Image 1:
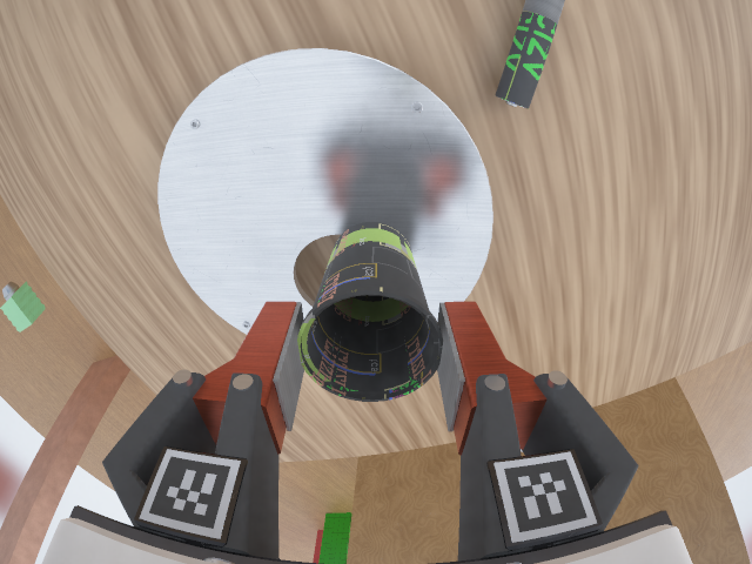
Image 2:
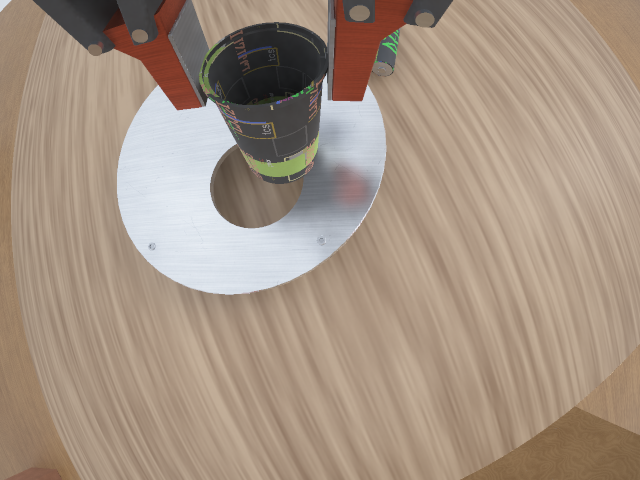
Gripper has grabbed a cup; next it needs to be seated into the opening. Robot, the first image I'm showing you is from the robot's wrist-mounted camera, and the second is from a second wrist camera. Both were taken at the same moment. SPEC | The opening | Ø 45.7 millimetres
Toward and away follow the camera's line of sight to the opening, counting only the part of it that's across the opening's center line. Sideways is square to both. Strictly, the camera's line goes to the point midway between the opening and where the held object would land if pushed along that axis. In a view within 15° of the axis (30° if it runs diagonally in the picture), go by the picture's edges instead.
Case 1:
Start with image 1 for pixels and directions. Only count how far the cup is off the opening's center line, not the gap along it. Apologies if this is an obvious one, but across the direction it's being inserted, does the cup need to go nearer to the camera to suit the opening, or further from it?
further

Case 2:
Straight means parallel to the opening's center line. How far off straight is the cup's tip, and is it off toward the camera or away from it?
6.4°, away from the camera

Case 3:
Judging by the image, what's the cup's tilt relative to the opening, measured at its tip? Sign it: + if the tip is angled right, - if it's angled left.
-2.7°

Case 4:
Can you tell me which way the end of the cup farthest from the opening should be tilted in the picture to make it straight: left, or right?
Left

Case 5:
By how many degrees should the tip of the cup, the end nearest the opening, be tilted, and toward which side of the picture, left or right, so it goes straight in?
2.7° to the right

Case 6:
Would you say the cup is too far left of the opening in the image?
No

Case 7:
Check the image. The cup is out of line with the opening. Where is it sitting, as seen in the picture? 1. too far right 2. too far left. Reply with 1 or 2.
1
